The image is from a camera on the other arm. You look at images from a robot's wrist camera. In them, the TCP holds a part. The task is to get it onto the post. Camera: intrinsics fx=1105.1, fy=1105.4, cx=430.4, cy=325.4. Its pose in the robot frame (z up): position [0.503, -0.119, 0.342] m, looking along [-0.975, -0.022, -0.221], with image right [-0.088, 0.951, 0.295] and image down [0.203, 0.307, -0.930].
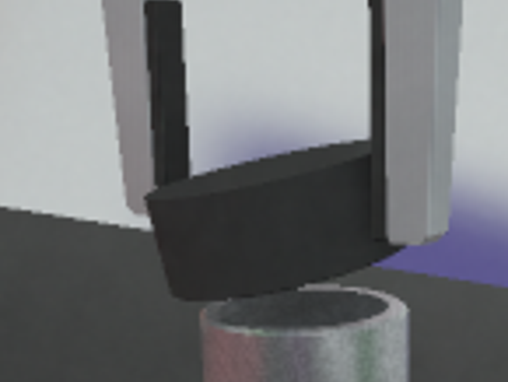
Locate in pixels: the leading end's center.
[292, 263]
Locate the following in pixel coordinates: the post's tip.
[304, 306]
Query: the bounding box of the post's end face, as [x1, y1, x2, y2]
[204, 285, 402, 331]
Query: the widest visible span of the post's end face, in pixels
199
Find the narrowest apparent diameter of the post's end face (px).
45
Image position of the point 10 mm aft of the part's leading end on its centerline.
[274, 189]
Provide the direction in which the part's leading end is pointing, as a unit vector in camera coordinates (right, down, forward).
[0.20, 0.94, 0.26]
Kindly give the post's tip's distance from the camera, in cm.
14.5 cm
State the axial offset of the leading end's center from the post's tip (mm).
5.1
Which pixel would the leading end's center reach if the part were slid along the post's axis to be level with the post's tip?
[293, 301]
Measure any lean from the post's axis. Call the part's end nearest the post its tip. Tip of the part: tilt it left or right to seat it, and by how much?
Left by 12°
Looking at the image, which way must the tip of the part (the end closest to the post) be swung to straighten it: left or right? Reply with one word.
left
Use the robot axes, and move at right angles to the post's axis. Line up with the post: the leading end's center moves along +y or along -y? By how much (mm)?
2.0 mm +y
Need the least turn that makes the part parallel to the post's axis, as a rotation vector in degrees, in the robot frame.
[-12, -2, 0]
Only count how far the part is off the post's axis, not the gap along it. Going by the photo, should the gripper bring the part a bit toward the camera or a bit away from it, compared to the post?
A bit toward the camera, 3.2 mm.
